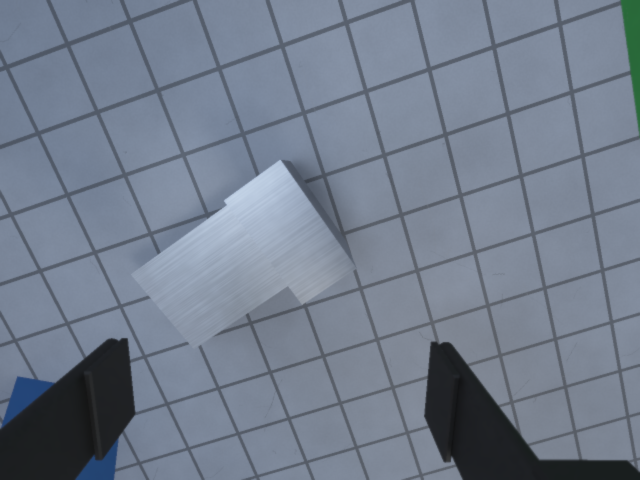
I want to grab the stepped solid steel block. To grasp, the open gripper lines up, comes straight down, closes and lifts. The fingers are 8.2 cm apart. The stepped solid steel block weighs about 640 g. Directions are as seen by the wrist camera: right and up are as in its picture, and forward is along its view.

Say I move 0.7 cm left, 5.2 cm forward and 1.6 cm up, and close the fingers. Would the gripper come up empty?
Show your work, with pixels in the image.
Open fingertips: (180, 292) and (374, 295)
Their height above the table: 2.3 cm
Way in: clear.
The fingers overlap it by 2.4 cm from their tips.
They meet a corner or a slope.
That's too steep for friction to hold.
Answer: Yes.

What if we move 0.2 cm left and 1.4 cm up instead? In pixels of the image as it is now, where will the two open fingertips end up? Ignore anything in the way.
(125, 326) and (419, 329)

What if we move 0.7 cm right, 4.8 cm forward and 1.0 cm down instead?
(209, 356) and (407, 358)

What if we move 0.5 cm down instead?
(132, 393) and (427, 395)

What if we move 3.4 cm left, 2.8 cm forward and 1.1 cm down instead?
(79, 377) and (309, 380)

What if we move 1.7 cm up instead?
(132, 315) and (426, 319)

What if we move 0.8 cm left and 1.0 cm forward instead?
(122, 363) and (390, 366)
